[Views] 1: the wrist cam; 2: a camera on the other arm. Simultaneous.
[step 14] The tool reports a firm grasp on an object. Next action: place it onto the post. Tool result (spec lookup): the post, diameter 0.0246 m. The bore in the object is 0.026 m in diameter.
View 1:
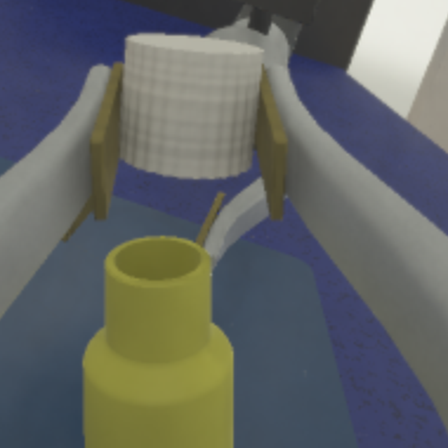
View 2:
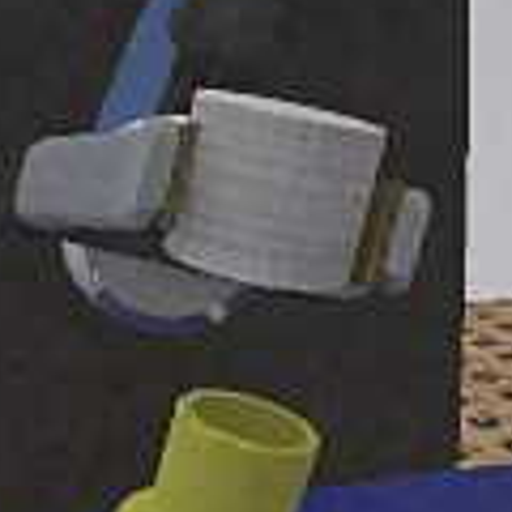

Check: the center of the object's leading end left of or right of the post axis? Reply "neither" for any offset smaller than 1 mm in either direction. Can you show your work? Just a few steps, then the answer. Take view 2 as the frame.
Leading end at (256, 262), post at (250, 419)
Gap along the axis ≈ 25.2 mm
Pushed straight on, it lands at (212, 404)
Its miss has a component of 40.8 px left
Scale that way ≈ 6.01 px/mm
Offset = 40.8 / 6.01 = 6.8 mm
So: Left
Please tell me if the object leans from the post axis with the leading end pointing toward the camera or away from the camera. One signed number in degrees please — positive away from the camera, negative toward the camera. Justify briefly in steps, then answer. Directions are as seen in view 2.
If it were straight, the object would be seen about 79° from end-on
It's seen about 77° from end-on
Its rear end leans 79 - 77 = 2° toward the camera, so its leading end points away from the camera
So: 2
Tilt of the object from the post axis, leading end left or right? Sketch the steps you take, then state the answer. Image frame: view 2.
Leading end at (256, 262)
20 mm back along its center line: (284, 141)
If it were straight, that would be at (295, 144)
The difference has a component of 11.7 px left
At about 6.46 px/mm, that's 11.7 / 6.46 = 1.8 mm
Its rear end leans asin(1.8 / 20) = 5° that way, so its leading end points right
So: Right
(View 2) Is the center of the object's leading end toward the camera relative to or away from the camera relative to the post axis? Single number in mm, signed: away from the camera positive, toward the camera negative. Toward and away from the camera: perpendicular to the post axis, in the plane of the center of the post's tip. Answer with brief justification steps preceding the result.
View 2: leading end at (256, 262), post at (250, 419)
View 1: leading end at (184, 155), post at (158, 258)
Let g be the gap along the axis, d the offset away from view 2's camera, and s the offset to the right in view 2
s ≈ -6.8 mm
In view 2 it looks 24.2 mm out along the axis: 0.94 g + 0.34 d + 0.01 s = 24.2
In view 1 it looks 21.1 mm out along the axis: 0.9 g - 0.42 d + 0.12 s = 21.1
Solving: g = 25.2 mm, d = 1.8 mm
So: 1.8
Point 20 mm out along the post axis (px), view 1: (157, 173)
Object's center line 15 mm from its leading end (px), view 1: (190, 89)
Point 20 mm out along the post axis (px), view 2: (287, 307)
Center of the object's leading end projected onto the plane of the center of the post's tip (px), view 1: (184, 265)
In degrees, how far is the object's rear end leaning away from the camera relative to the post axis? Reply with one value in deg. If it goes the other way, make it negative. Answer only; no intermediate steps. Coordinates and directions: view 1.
0
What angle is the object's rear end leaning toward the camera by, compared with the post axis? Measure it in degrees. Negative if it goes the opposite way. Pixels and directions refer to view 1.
0
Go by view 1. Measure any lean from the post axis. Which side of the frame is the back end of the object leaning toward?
Right
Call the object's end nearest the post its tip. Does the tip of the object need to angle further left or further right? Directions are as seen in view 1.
Further right
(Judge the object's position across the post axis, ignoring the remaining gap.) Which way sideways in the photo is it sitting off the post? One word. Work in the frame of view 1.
right
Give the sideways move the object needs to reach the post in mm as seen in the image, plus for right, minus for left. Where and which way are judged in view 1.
-6.1 mm
